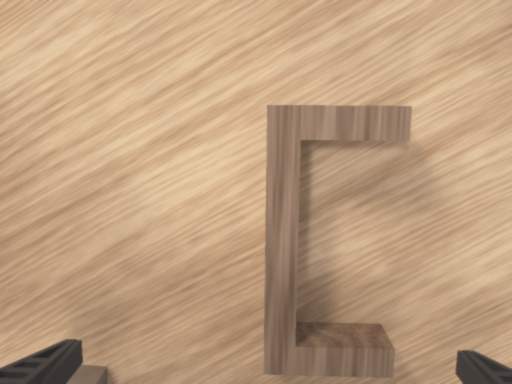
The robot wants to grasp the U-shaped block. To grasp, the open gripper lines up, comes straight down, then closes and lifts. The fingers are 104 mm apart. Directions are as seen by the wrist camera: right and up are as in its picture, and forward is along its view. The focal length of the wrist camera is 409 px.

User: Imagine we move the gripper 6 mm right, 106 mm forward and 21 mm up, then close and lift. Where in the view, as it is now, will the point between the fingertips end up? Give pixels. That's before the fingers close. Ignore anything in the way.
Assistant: (272, 238)

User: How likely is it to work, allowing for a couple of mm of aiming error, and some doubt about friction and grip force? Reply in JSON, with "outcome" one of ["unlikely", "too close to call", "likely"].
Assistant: {"outcome": "likely"}
